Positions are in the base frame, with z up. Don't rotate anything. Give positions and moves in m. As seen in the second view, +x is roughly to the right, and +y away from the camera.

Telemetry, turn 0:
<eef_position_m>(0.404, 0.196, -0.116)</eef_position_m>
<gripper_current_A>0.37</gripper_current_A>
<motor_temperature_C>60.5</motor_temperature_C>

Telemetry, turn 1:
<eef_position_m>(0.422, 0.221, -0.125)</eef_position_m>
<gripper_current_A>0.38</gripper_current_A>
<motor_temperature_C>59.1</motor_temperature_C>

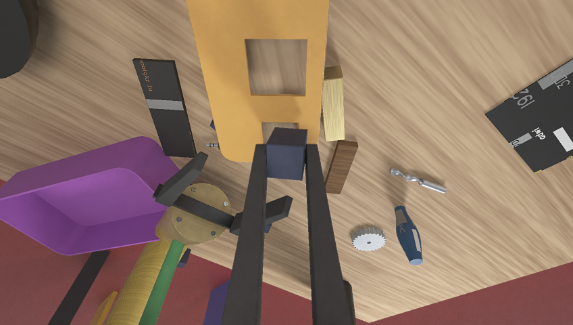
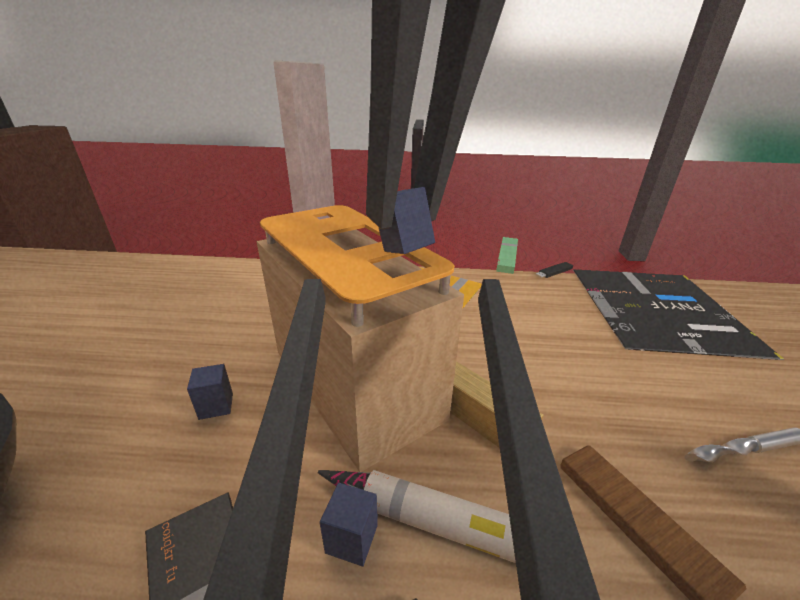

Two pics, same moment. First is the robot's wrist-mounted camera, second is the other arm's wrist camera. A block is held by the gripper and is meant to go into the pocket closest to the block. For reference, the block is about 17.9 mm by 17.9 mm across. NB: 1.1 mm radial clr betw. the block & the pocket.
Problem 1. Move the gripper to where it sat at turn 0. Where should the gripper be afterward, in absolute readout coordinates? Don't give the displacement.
(0.404, 0.196, -0.116)

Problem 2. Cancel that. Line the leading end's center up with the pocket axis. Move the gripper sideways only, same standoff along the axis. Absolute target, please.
(0.417, 0.217, -0.125)

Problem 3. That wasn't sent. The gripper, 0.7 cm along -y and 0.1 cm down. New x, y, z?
(0.422, 0.214, -0.126)
